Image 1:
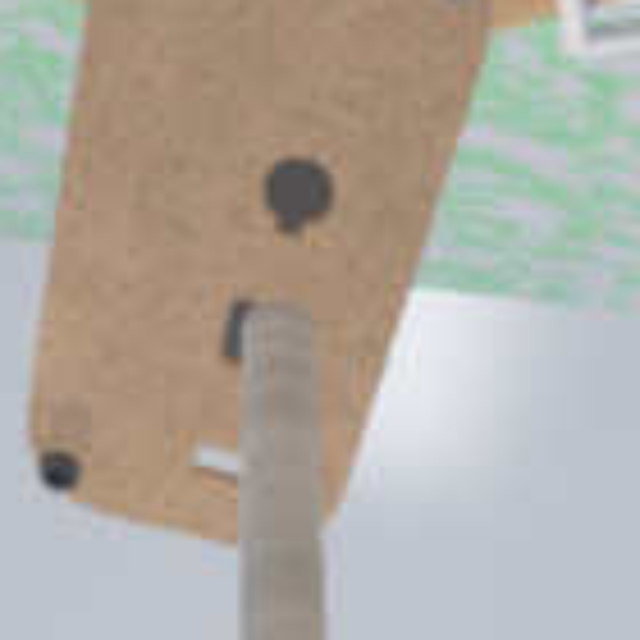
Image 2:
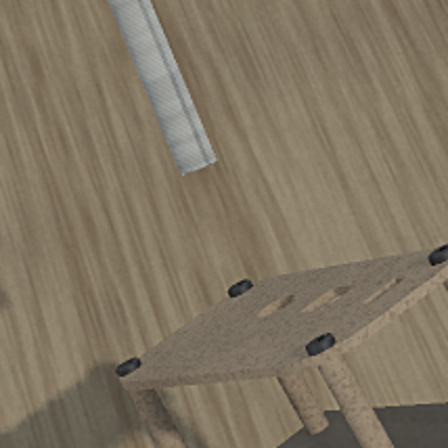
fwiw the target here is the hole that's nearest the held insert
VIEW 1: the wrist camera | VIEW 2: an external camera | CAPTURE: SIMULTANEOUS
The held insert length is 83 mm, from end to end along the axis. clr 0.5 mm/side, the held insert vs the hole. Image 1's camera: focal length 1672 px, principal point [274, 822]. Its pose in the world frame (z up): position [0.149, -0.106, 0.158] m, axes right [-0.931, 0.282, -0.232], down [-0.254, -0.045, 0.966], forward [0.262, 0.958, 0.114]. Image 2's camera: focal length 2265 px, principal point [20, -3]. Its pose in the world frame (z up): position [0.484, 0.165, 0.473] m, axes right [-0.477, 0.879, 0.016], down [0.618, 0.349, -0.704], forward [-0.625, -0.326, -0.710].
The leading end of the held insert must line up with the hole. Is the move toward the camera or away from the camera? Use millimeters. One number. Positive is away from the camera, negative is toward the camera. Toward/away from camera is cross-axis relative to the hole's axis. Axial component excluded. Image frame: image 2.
-1
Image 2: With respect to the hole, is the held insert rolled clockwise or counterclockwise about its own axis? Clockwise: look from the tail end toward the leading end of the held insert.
Counterclockwise
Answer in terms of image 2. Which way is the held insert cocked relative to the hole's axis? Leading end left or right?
Left
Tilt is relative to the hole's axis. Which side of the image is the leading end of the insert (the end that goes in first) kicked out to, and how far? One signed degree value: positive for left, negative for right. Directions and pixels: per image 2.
6°
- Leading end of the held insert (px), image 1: [278, 329]
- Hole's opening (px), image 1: [298, 192]
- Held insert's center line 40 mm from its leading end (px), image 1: [282, 593]
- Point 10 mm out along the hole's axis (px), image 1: [291, 233]
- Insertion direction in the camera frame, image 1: [0.09, -0.71, 0.69]
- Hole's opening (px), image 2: [275, 306]
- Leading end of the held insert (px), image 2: [197, 167]
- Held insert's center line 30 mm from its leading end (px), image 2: [139, 29]
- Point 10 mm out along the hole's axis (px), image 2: [251, 262]
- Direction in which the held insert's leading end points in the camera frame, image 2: [0.39, 0.92, 0.03]
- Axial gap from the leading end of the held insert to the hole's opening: 32 mm
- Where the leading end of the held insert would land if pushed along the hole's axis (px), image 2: [275, 305]
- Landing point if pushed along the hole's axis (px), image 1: [302, 188]
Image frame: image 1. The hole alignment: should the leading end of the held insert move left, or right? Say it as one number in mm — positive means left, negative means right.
0
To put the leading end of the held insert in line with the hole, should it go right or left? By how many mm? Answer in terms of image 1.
0 mm
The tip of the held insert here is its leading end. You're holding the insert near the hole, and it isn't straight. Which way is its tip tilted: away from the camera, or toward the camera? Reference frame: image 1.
toward
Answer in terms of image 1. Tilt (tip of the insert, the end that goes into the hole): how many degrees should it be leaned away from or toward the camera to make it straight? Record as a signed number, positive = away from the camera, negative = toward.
3°
